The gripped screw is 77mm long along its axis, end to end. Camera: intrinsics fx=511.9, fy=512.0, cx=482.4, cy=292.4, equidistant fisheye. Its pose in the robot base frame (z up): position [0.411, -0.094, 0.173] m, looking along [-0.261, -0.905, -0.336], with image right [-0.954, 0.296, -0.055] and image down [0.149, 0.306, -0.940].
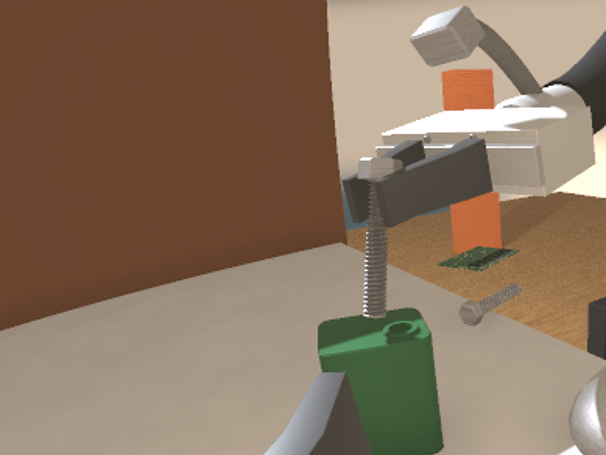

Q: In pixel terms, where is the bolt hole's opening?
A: (400, 327)

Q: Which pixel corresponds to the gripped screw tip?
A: (374, 315)

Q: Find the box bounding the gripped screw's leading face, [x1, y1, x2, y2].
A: [363, 313, 386, 318]

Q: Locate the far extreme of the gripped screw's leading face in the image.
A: (374, 313)

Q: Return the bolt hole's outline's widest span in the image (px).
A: 25 px

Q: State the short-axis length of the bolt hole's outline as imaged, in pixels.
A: 10 px

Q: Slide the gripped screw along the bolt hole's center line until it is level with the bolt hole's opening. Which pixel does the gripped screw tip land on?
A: (377, 332)

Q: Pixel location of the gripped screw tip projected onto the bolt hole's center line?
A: (398, 311)

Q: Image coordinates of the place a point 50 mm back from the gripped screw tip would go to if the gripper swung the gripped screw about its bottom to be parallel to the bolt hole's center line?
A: (362, 216)

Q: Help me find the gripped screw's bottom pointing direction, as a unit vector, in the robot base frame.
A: [0.16, 0.13, -0.98]

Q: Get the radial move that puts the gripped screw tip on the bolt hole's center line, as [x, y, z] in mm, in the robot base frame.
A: [-12.3, -1.1, 0.0]

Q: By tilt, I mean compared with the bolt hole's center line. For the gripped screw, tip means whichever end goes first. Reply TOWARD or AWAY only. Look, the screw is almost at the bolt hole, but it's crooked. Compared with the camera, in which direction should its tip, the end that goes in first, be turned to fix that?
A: AWAY

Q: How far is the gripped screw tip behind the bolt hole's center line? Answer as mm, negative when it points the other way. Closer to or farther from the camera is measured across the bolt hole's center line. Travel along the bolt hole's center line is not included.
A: -2

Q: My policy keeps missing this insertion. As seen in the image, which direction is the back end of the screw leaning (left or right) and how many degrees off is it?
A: Right, 9 degrees

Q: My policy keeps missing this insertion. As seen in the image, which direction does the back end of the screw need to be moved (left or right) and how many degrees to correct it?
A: Left, 9 degrees
